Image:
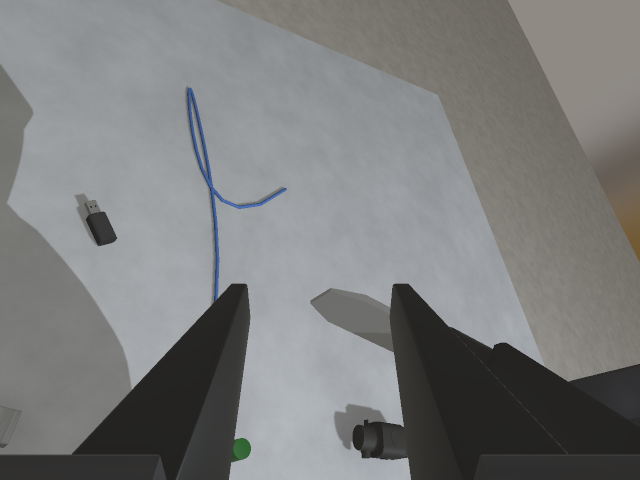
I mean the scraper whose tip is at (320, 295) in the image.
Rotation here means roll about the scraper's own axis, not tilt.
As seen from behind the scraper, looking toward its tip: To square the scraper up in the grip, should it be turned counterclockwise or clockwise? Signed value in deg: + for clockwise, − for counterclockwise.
0.2
